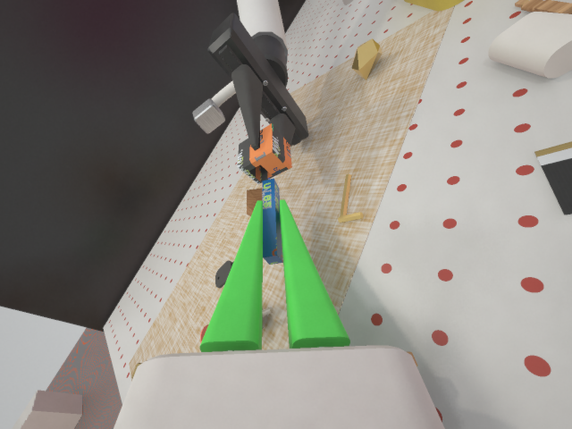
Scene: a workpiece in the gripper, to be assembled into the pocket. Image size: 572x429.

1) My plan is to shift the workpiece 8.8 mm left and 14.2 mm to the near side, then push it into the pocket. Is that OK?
No. Twist the workpiece 17.0° counterclockwise, as seen from its tail end. Then make that move, and slide it straight in.
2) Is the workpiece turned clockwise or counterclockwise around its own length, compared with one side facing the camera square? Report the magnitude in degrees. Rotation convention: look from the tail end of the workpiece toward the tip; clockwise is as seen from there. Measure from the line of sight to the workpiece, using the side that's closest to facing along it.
Counterclockwise, 17.7°
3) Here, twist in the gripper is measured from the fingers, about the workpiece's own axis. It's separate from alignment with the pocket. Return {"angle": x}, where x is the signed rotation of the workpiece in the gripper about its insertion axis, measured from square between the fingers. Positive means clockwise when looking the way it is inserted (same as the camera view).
{"angle": -17.8}
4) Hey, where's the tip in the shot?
[270, 184]
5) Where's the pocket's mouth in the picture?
[260, 173]
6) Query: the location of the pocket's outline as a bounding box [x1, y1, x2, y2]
[248, 164, 272, 181]
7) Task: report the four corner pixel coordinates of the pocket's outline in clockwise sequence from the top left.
[248, 171], [260, 164], [272, 175], [260, 181]
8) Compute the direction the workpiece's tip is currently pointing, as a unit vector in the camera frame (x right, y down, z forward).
[-0.03, -0.82, 0.57]
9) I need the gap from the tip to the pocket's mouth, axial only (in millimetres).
0.2 mm
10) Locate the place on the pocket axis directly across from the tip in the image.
[260, 173]
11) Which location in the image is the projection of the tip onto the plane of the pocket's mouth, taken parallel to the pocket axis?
[270, 184]
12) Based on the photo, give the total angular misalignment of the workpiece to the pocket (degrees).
0.0°
